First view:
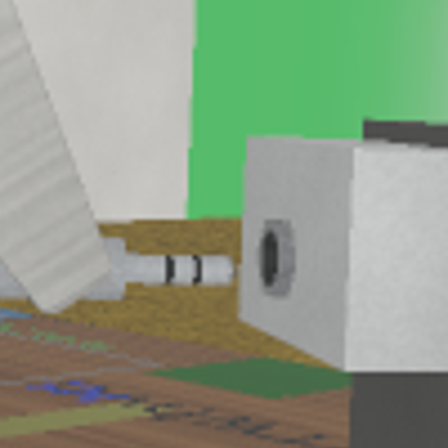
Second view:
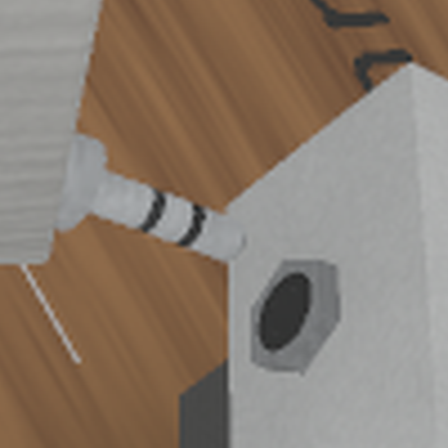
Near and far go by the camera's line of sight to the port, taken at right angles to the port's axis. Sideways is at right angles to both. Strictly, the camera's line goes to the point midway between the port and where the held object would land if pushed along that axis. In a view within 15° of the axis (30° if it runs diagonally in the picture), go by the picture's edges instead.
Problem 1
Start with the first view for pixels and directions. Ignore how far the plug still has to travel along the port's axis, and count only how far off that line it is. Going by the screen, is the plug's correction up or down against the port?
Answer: The correction is up on the screen.
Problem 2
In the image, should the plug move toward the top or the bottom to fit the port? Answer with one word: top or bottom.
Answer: top
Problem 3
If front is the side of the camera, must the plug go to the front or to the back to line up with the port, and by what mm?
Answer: To the front, 7.3 mm.
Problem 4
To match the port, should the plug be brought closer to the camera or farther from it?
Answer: Closer
